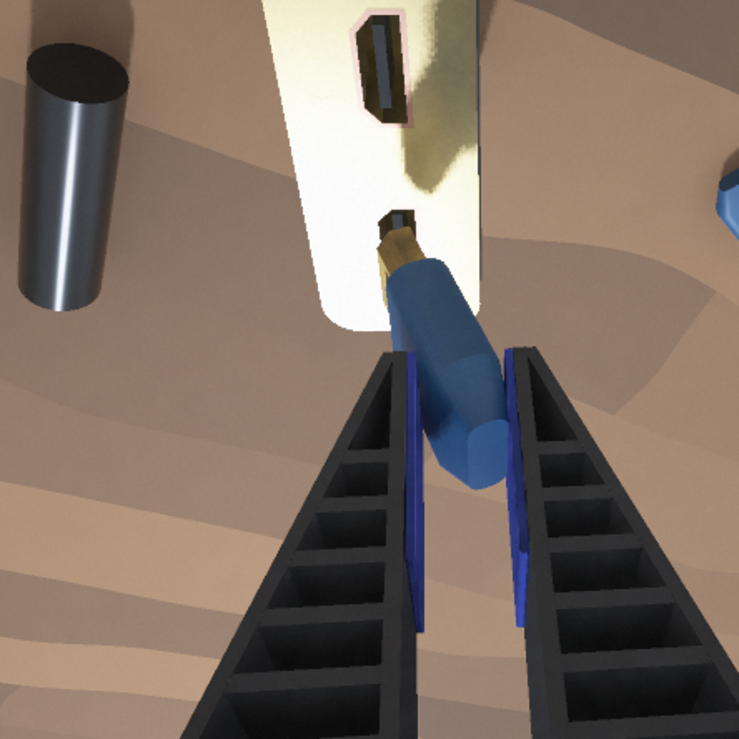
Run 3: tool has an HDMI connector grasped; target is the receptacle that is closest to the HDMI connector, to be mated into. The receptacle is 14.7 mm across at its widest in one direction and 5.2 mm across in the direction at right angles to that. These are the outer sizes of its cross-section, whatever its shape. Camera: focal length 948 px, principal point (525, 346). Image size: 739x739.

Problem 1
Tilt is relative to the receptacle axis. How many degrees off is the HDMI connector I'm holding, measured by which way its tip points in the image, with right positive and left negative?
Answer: -21°

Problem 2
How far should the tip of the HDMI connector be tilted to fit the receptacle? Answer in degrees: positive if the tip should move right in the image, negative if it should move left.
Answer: +21°

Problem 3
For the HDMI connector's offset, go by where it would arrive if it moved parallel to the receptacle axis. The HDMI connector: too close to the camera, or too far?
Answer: Too close

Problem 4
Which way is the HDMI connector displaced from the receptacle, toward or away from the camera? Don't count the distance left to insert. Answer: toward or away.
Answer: toward

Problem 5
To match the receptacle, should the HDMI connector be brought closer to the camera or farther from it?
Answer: Farther
